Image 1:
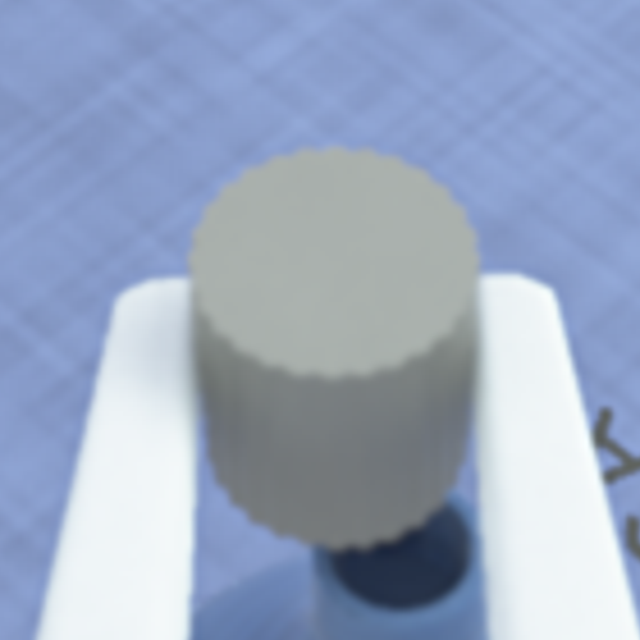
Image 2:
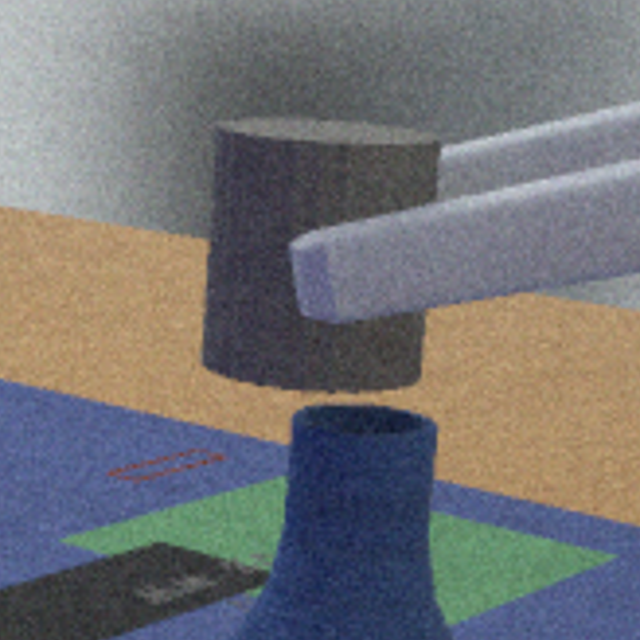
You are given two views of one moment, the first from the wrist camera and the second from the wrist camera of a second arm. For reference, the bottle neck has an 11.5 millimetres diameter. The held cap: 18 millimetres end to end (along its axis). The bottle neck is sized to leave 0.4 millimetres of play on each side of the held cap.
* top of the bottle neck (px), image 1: (400, 547)
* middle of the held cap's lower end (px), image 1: (337, 435)
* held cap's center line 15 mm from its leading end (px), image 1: (334, 293)
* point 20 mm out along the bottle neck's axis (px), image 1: (404, 366)
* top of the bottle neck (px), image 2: (365, 418)
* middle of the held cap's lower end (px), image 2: (310, 369)
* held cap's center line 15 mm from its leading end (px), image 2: (324, 175)
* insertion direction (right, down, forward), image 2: [-0.04, 0.98, 0.22]
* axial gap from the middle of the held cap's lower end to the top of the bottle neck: 4.7 mm
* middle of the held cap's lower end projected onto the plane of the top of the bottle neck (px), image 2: (305, 428)
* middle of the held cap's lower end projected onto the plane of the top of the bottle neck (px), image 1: (338, 475)
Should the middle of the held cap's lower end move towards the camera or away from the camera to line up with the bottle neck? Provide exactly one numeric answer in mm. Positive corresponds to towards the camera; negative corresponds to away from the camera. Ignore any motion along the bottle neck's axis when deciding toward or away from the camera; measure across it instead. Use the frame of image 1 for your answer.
5.5
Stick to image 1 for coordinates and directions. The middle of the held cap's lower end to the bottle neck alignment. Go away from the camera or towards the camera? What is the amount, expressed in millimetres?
towards, 5.5 mm
